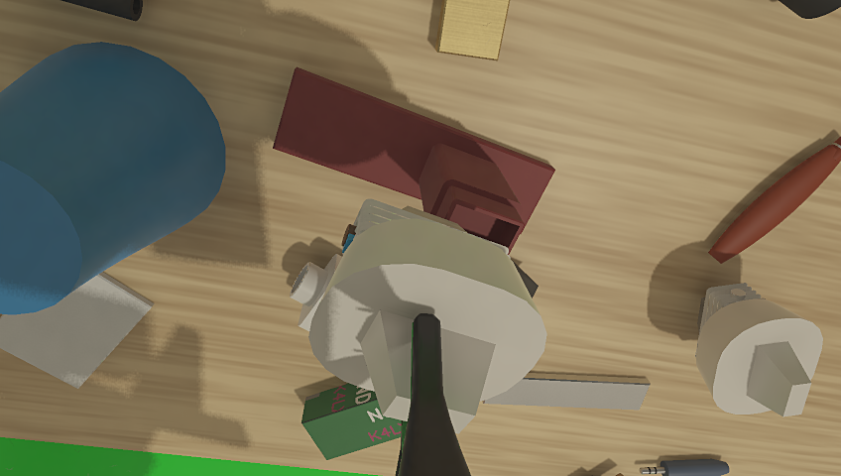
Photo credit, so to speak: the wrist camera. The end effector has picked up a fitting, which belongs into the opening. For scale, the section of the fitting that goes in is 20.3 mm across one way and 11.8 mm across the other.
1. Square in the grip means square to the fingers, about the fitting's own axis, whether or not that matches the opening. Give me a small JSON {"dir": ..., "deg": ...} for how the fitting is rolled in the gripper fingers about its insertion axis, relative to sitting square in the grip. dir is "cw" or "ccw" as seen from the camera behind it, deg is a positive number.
{"dir": "cw", "deg": 16.2}
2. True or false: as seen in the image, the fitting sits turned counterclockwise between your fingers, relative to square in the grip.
False
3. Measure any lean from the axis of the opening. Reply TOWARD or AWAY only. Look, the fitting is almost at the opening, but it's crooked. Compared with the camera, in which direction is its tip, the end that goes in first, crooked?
TOWARD
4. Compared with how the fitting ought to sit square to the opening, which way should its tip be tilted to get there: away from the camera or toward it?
Away from the camera
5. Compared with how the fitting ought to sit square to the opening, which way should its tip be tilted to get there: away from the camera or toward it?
Away from the camera
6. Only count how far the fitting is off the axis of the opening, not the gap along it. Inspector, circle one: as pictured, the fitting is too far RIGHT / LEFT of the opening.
Left
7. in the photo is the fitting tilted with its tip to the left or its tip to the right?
right
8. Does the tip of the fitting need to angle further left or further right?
Further left
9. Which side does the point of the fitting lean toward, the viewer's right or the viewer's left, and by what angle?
The viewer's right, 6.7°
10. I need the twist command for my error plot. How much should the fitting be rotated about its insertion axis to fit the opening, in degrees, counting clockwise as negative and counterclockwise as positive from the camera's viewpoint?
1.8°
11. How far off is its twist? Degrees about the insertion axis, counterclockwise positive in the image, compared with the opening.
-1.8
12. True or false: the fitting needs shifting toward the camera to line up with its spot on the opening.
False
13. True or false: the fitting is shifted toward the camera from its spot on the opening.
True
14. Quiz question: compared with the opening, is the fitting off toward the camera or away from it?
Toward it
